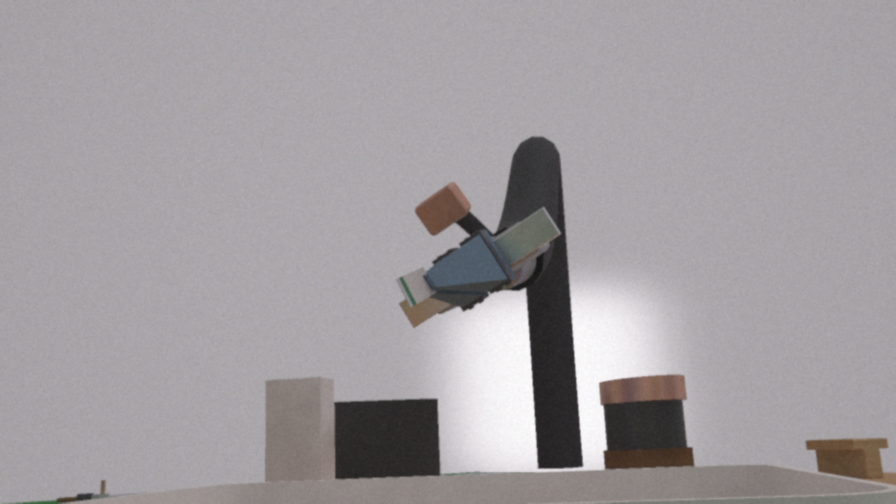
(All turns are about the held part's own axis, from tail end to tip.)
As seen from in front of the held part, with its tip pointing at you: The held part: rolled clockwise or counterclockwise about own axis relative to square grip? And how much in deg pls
Clockwise, 6°
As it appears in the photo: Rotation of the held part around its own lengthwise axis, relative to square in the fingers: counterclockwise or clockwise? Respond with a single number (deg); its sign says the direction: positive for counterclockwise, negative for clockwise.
-6
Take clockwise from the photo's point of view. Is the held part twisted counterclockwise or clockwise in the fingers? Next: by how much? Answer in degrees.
Clockwise, 6°
